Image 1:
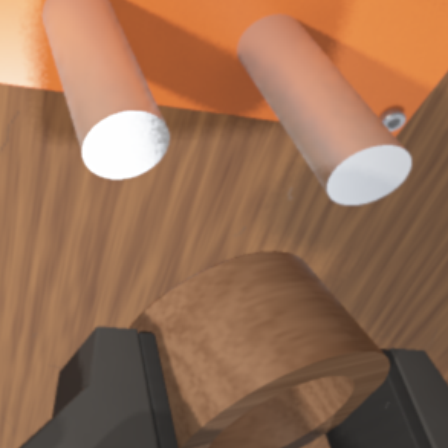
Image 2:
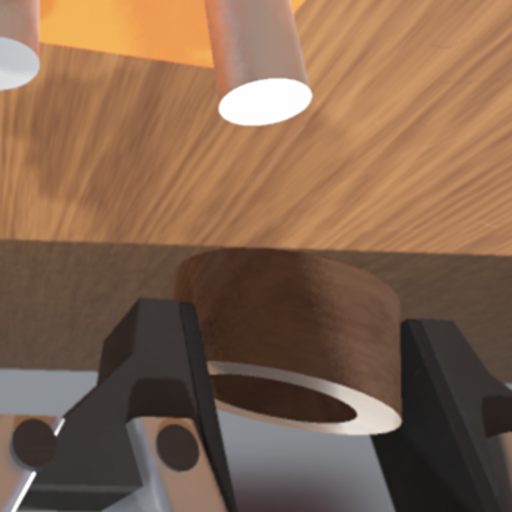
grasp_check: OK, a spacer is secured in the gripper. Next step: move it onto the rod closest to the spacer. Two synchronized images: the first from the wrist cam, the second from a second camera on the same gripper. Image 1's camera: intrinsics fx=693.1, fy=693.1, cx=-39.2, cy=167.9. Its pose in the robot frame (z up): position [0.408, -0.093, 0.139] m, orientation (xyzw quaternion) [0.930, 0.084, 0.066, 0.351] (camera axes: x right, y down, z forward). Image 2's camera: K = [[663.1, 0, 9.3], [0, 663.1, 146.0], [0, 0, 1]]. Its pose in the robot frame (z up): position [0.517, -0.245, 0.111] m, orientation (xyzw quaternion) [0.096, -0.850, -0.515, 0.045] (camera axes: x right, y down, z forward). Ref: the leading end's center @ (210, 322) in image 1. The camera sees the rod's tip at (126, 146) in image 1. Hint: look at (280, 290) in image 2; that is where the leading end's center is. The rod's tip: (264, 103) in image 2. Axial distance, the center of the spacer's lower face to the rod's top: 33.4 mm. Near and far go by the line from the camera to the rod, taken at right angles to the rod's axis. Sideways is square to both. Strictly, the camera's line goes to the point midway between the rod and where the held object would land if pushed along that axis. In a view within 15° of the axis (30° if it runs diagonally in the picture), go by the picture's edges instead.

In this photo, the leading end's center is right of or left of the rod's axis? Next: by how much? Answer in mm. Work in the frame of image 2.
2.4 mm left
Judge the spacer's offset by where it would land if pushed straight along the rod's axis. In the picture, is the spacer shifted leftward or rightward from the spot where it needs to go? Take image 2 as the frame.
It's shifted leftward.
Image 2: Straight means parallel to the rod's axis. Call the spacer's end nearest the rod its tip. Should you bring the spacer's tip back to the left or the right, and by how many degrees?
The left, 12°
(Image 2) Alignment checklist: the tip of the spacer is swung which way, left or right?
right
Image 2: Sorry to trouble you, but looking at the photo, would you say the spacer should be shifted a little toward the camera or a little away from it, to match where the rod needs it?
away
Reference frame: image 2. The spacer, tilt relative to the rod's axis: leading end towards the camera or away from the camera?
away
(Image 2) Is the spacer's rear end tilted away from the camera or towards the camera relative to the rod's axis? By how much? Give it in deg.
7° towards
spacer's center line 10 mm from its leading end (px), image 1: (254, 386)
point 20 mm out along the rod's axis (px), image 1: (158, 233)
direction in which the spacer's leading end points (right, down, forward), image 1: [-0.30, -0.66, 0.69]
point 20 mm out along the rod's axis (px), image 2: (284, 213)
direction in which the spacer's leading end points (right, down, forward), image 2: [0.27, -0.84, 0.48]
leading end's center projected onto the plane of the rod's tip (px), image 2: (246, 91)
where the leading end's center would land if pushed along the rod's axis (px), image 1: (146, 161)
